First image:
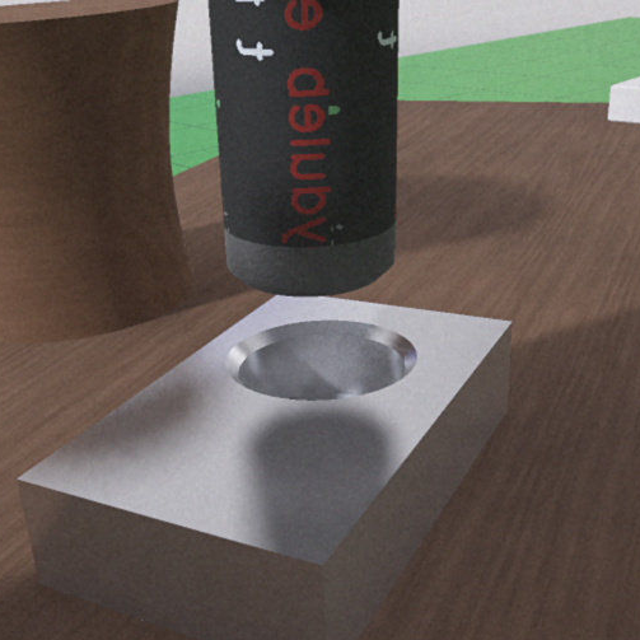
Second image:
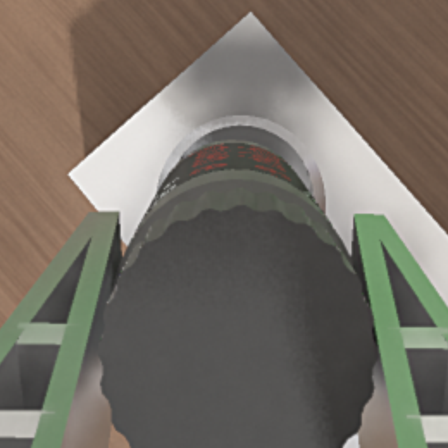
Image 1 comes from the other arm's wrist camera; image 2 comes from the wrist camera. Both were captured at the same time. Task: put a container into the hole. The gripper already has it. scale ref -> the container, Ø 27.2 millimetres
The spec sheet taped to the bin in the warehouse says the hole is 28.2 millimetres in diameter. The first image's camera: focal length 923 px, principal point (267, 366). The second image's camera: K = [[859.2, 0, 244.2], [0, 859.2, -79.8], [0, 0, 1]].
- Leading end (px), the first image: (310, 270)
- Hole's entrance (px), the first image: (320, 356)
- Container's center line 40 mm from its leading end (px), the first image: (303, 8)
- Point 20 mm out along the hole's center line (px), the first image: (315, 242)
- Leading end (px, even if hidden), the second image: (232, 220)
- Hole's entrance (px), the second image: (240, 202)
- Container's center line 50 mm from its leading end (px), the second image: (235, 295)
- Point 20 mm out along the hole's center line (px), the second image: (239, 222)
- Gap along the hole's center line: 15 mm
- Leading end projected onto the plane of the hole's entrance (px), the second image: (233, 205)
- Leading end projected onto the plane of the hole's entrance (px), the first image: (314, 354)

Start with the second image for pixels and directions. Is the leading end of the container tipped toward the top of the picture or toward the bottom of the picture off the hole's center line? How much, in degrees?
Down, 1 deg

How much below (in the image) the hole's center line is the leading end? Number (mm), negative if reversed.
1

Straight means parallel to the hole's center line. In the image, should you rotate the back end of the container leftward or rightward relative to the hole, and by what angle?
Leftward, 2°

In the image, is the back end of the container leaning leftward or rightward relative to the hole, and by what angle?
Rightward, 2°

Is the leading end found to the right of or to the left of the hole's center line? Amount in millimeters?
Left, 1 mm

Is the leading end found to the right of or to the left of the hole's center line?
Left

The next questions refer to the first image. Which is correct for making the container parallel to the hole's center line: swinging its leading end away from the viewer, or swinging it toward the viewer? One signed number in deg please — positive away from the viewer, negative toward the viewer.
-1

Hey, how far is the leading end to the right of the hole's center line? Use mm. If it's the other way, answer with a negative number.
-1

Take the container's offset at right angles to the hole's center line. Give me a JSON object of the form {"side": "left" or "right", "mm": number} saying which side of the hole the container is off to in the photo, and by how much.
{"side": "left", "mm": 1}
